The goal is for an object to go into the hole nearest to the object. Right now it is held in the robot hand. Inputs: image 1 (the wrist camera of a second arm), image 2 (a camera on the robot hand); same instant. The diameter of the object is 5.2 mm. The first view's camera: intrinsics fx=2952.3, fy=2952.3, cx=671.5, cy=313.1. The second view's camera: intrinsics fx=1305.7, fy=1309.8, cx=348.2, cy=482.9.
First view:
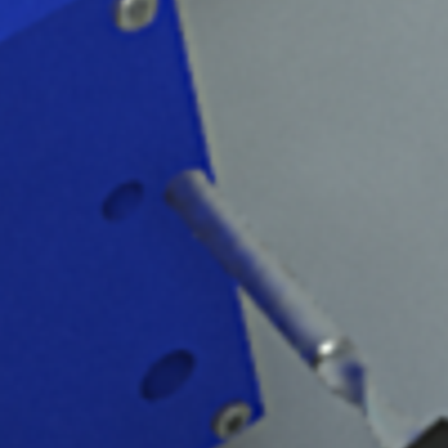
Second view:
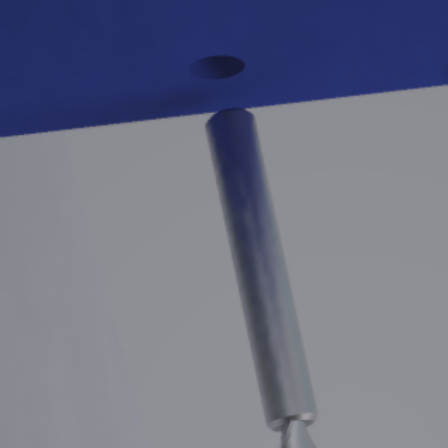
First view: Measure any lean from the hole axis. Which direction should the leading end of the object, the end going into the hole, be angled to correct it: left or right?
left
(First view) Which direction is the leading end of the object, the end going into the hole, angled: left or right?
right
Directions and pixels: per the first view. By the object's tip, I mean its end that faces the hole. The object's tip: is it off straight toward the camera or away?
Away, by 6.0°.
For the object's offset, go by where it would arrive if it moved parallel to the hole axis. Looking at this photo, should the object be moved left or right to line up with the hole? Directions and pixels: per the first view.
It should be moved left.
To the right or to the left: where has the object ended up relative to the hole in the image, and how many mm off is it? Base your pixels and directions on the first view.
To the right, 6.0 mm
